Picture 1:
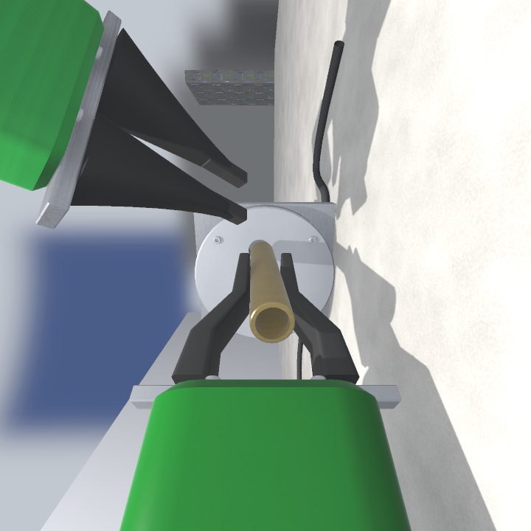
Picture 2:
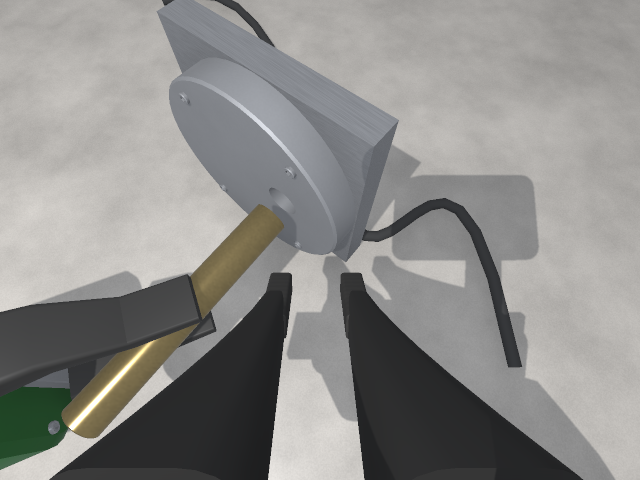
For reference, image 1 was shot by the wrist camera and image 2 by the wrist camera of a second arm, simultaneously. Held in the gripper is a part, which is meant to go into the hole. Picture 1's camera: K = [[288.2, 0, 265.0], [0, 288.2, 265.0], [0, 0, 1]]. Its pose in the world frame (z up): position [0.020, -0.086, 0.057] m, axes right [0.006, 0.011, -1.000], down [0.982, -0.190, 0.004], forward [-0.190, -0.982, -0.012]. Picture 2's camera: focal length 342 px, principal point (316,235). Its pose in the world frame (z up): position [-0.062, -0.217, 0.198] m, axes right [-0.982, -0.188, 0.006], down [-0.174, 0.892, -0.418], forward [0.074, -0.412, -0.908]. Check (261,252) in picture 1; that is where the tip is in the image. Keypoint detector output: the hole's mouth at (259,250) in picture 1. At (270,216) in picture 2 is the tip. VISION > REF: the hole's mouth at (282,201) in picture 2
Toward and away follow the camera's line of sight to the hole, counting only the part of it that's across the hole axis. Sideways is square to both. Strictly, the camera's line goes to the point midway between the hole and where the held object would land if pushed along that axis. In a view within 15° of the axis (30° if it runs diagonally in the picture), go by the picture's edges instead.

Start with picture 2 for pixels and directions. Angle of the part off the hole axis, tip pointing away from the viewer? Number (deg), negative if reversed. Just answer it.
-1
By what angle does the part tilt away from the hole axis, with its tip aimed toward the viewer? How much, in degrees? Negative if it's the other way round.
+1
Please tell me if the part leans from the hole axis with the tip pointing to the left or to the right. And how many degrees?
2° left
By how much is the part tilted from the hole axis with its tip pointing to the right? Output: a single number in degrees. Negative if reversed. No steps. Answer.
-2
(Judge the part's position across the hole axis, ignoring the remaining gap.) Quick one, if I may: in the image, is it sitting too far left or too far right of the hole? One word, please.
right
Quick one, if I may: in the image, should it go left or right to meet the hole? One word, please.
left
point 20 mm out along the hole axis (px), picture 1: (259,257)
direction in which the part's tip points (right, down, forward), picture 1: [-0.05, -0.28, 0.96]
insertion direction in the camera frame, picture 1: [-0.01, -0.30, 0.95]
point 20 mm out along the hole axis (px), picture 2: (252,230)
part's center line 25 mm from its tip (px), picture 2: (233,256)
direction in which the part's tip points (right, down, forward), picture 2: [0.61, -0.73, 0.30]
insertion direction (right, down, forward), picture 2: [0.63, -0.70, 0.33]
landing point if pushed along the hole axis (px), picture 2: (283,203)
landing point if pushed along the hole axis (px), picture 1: (261,249)
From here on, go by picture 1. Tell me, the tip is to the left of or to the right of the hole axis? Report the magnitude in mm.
1.7 mm right
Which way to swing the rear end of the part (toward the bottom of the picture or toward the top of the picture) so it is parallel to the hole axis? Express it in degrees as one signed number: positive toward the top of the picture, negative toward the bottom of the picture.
-1
